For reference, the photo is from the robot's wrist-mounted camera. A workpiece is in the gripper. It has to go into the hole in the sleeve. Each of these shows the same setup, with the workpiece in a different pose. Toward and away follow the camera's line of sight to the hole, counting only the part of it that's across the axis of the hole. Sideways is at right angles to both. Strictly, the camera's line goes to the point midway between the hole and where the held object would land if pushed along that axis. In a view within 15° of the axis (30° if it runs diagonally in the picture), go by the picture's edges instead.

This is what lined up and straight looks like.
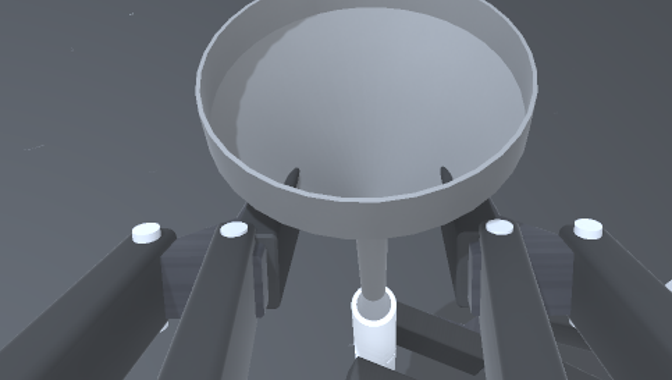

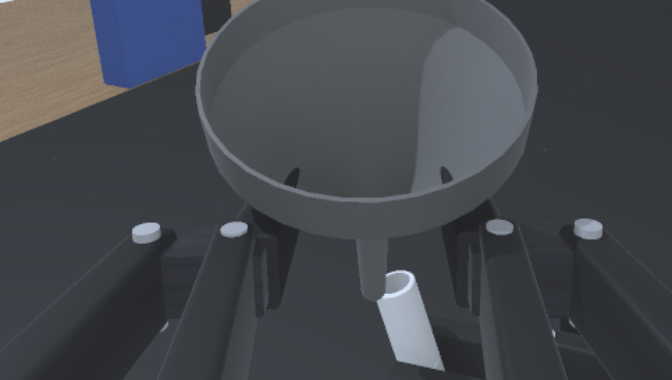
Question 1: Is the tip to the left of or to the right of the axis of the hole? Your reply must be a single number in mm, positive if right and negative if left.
-6

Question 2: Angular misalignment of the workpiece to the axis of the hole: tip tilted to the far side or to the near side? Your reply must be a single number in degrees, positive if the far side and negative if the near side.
31.7

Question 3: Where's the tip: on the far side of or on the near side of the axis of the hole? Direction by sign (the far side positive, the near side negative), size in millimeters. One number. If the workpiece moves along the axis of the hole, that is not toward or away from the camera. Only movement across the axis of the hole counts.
-10

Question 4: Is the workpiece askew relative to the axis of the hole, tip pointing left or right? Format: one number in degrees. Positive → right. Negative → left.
-9.1

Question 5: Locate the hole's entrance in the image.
(393, 283)

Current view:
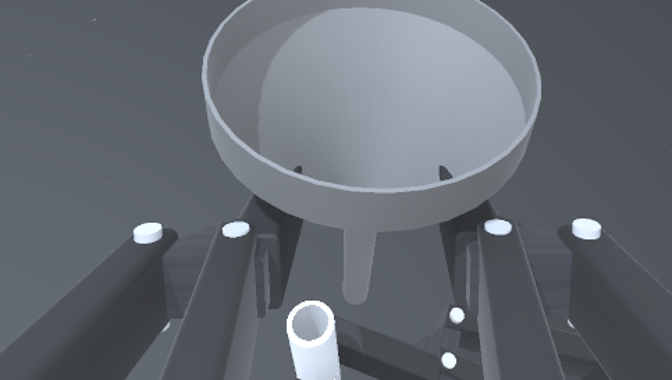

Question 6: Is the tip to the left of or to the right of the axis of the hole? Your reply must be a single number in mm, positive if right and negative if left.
13

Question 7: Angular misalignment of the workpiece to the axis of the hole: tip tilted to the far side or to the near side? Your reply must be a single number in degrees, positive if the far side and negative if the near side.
0.0

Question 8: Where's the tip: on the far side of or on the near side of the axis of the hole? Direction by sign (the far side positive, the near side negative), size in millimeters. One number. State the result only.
5

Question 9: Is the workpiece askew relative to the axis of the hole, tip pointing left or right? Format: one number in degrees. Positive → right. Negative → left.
-4.3

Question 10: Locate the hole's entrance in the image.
(310, 322)

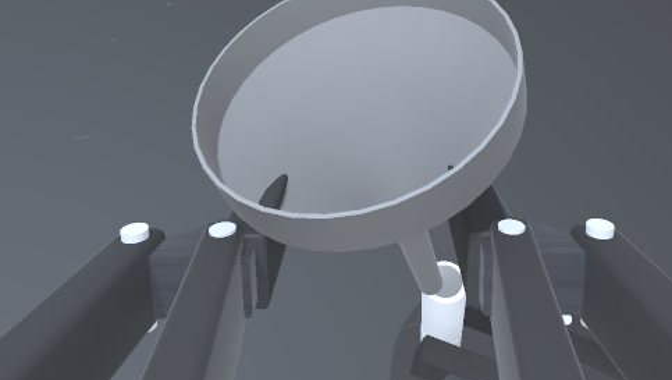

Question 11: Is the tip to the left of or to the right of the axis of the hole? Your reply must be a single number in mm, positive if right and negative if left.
-4

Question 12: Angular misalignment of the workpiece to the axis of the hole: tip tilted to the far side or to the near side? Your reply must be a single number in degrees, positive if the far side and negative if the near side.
2.4

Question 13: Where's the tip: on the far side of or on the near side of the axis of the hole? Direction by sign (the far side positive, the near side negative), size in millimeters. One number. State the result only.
-3

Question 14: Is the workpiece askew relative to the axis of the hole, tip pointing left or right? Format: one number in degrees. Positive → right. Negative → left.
11.2

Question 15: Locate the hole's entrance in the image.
(444, 281)

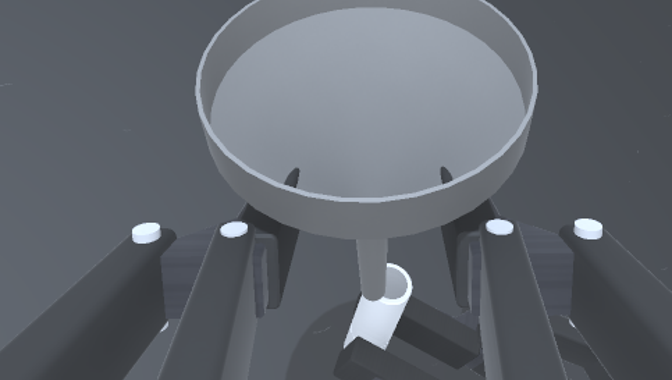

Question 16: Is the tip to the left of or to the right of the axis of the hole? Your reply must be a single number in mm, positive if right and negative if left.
-4

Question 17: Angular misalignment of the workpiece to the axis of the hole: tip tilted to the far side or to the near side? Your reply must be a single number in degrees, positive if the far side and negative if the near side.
5.8

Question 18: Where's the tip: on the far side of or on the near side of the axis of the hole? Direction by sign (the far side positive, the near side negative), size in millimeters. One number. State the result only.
-5

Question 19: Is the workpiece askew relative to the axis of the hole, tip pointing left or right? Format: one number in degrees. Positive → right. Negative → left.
11.1

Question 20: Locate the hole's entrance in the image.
(390, 282)

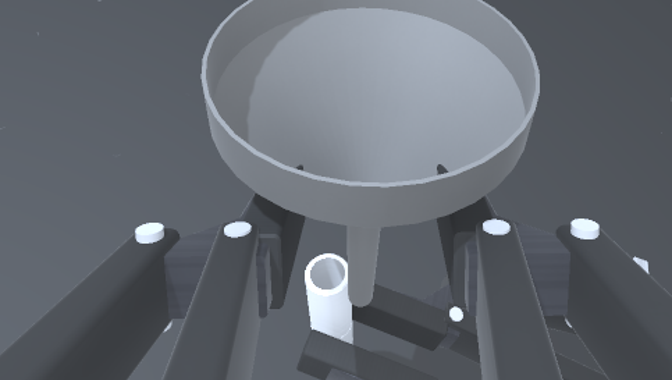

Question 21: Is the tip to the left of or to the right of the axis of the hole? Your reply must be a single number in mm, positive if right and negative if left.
9

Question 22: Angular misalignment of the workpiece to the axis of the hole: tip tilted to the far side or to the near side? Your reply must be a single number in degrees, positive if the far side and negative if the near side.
-1.5

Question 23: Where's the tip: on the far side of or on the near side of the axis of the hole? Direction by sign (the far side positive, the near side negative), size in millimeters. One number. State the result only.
-8

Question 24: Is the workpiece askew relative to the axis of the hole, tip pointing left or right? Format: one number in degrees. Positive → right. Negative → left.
-2.3

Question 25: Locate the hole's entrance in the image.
(327, 273)

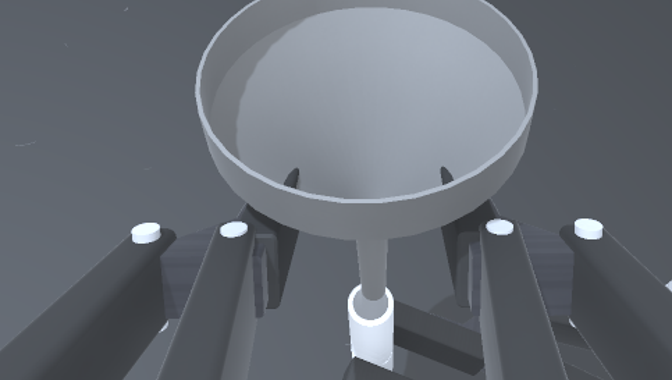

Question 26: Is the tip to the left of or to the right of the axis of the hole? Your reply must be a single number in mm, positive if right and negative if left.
1

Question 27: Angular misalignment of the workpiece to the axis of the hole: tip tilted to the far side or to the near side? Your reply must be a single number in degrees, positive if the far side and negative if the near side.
0.0

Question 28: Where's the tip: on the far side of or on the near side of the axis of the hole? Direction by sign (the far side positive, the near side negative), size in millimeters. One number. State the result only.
2

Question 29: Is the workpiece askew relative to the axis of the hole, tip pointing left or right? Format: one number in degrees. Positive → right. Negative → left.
0.0

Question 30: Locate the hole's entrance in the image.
(370, 302)

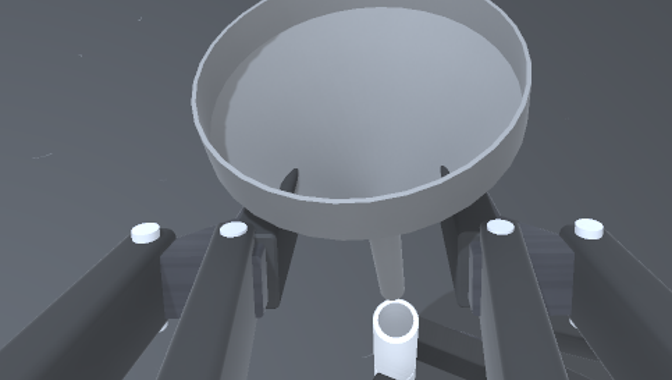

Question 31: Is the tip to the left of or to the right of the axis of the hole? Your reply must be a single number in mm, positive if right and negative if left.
-1

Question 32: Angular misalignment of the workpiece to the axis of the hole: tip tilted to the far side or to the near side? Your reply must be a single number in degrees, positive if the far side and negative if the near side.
0.2

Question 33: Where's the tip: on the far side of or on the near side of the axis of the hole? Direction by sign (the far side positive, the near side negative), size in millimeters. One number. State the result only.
5

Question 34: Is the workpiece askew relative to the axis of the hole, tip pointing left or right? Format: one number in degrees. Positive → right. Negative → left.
4.5

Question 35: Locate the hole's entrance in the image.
(395, 319)
